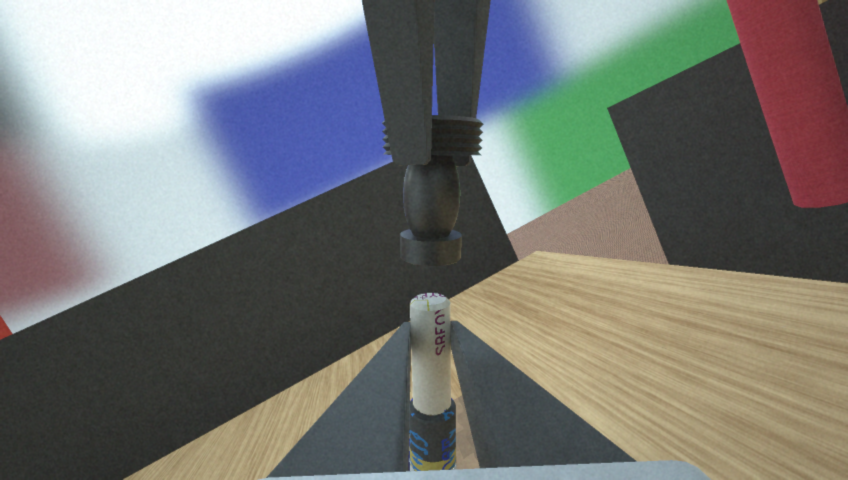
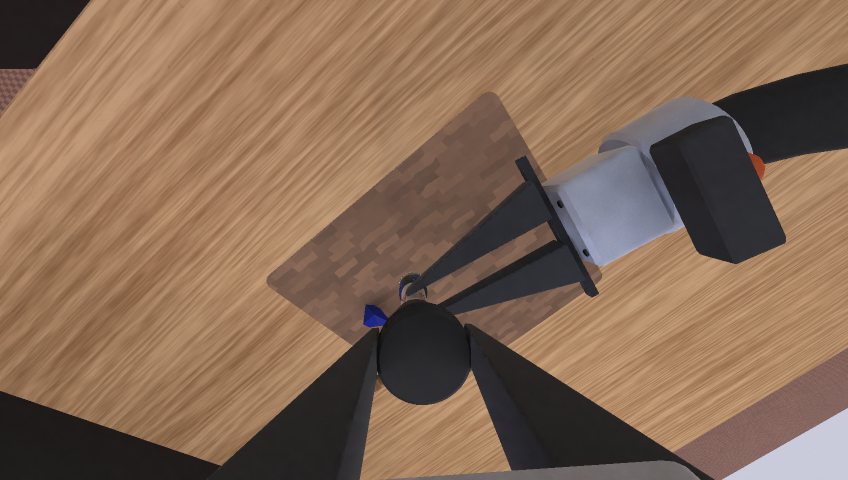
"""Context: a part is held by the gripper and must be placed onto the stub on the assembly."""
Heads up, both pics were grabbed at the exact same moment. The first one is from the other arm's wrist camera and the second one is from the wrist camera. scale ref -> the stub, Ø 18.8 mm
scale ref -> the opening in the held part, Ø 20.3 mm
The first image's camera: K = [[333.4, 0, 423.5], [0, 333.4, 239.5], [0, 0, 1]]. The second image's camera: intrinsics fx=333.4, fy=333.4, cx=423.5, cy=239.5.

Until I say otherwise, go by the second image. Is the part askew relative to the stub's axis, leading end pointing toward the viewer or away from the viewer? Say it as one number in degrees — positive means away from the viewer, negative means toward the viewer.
+2.9
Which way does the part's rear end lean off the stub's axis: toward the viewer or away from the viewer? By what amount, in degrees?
Toward, 2.9°
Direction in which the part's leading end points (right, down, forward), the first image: [-0.01, 0.97, 0.25]
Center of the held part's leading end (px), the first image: (430, 256)
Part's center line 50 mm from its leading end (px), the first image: (432, 140)
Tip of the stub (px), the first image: (430, 298)
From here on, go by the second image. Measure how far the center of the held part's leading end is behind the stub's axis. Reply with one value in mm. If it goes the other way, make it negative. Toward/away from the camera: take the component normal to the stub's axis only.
-1
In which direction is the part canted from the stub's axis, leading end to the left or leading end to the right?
Left
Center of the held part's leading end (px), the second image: (416, 321)
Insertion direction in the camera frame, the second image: [-0.05, -0.07, 1.00]
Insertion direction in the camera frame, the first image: [0.02, 0.98, 0.19]
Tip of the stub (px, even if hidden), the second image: (415, 313)
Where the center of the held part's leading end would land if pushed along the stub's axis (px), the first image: (431, 298)
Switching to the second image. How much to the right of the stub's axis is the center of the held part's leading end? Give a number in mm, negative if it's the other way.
0
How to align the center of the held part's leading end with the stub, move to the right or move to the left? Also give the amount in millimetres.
0 mm
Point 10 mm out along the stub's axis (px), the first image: (429, 277)
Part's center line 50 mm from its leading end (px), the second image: (423, 351)
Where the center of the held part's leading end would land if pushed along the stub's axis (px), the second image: (415, 312)
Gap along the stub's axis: 20 mm
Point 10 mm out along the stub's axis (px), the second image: (415, 317)
